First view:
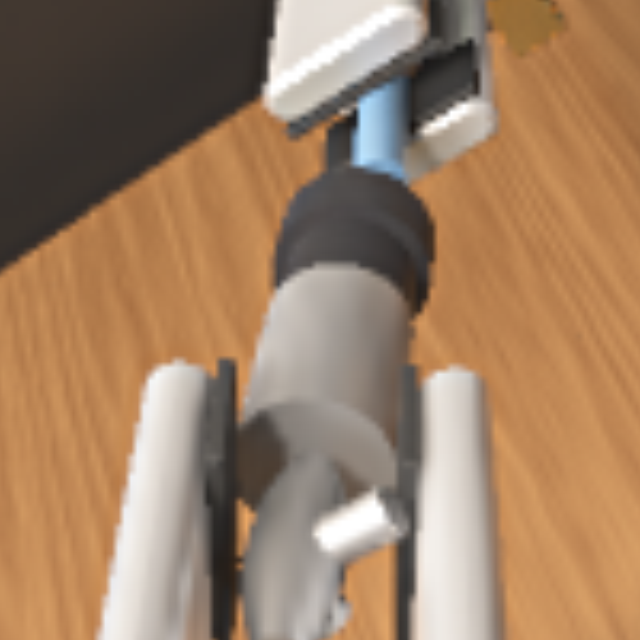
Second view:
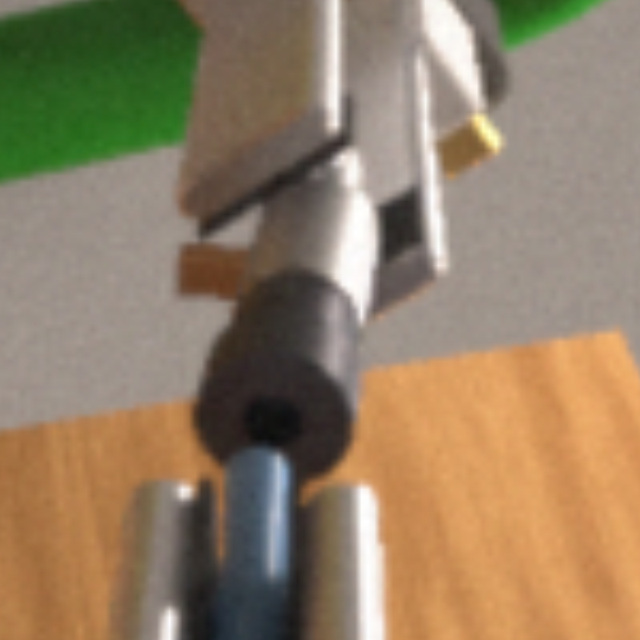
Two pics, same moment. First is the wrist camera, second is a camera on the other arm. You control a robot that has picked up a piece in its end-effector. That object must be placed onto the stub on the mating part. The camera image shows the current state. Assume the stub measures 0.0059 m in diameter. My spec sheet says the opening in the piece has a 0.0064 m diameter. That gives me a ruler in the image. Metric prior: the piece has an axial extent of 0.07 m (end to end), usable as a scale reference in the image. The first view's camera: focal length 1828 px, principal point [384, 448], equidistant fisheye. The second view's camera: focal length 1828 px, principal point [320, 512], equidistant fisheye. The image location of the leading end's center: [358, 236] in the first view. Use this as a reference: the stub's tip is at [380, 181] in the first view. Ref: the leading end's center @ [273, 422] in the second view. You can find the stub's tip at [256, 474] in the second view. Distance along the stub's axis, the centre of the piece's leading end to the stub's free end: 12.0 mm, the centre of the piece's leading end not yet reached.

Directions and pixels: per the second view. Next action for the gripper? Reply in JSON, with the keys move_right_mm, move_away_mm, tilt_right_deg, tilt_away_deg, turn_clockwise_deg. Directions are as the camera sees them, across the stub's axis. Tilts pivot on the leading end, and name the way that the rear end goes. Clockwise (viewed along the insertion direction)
{"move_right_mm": -1.4, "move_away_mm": -1.8, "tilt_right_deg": -6, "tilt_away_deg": -1, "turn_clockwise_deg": 0}
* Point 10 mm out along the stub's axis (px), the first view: [379, 226]
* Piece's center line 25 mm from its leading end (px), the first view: [335, 354]
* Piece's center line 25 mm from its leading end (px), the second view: [300, 306]
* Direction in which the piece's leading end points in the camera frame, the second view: [-0.10, 0.56, -0.82]
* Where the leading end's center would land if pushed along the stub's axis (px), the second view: [270, 490]
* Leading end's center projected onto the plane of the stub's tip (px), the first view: [360, 181]
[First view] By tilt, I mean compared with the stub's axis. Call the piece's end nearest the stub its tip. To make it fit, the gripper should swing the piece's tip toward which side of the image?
Left
